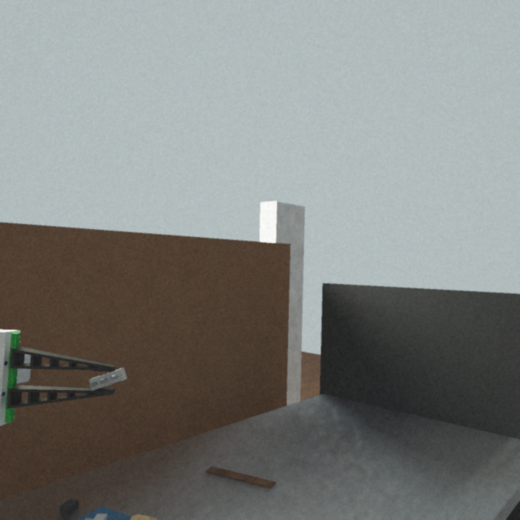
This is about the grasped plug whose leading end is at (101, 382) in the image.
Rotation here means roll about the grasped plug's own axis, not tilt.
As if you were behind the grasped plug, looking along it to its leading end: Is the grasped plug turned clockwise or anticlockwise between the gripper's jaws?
clockwise
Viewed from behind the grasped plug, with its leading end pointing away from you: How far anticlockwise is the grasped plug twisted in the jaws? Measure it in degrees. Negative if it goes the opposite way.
-20
